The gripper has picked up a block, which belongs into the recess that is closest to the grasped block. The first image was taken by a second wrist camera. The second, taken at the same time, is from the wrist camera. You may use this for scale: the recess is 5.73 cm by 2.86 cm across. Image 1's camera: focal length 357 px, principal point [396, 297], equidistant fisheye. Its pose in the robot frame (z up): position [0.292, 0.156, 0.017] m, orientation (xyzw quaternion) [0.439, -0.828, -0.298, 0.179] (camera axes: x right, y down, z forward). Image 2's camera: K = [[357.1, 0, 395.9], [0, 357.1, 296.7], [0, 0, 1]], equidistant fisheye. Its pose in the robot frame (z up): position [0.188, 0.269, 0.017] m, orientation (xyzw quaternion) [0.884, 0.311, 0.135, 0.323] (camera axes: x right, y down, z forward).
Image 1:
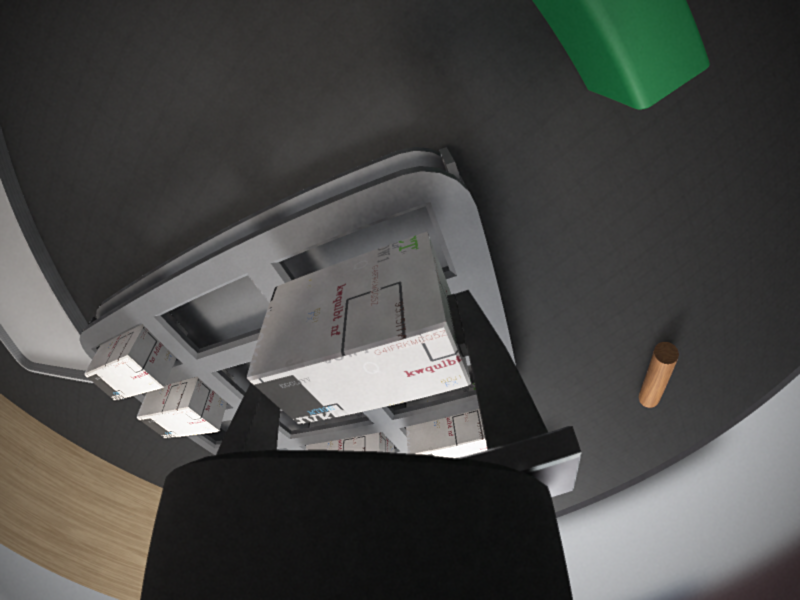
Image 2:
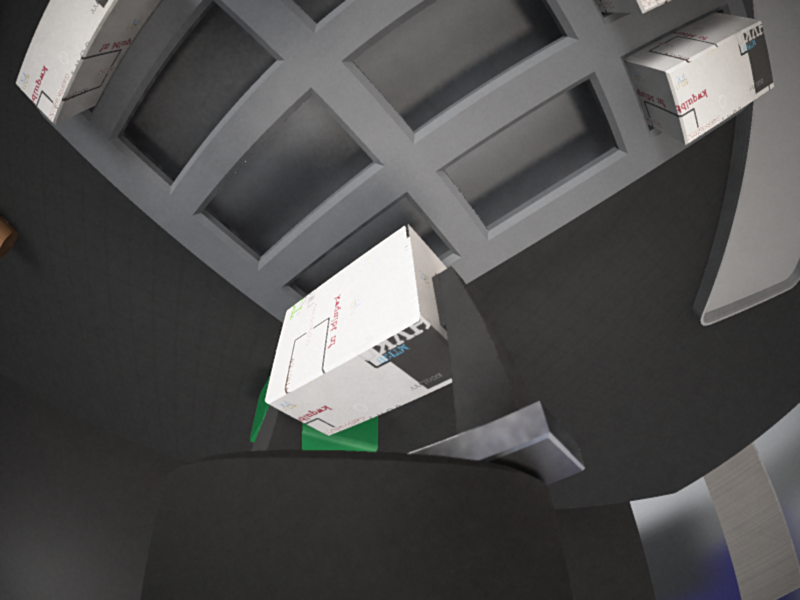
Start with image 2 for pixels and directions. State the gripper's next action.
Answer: It's lined up and straight, so push it straight in.

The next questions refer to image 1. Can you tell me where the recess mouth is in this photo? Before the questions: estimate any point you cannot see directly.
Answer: [364, 268]

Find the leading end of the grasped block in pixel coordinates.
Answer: [362, 288]

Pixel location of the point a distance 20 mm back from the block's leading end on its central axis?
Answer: [360, 330]

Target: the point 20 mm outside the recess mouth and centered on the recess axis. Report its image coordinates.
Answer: [361, 305]

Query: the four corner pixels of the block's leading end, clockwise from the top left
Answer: [278, 286], [425, 233], [447, 289], [313, 331]

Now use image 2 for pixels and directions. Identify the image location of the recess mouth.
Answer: [367, 272]

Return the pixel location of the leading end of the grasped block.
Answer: [366, 293]

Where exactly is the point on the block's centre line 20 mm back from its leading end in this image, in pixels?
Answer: [365, 336]

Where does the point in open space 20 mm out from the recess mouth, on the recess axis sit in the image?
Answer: [365, 310]

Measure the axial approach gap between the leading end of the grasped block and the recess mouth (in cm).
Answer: 1.13

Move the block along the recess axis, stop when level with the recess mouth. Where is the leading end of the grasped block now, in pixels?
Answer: [367, 273]

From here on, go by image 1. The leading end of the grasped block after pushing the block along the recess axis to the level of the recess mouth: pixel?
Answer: [363, 268]

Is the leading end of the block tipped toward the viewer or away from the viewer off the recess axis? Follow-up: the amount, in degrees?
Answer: 0°
